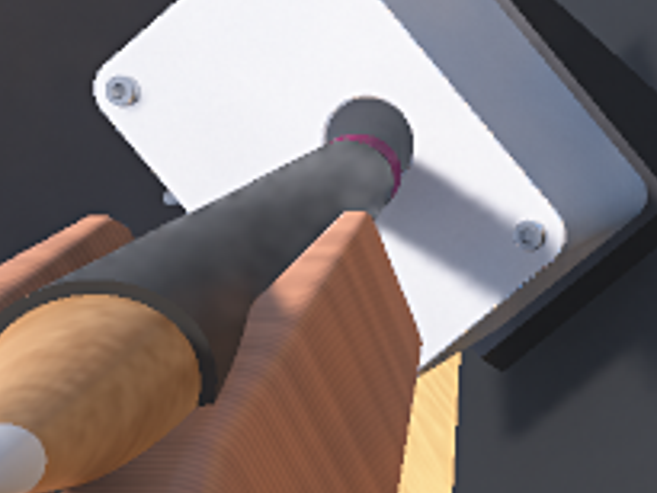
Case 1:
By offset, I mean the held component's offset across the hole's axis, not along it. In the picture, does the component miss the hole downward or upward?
It misses downward in the picture.
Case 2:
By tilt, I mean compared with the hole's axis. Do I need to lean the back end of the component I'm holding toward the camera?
No.
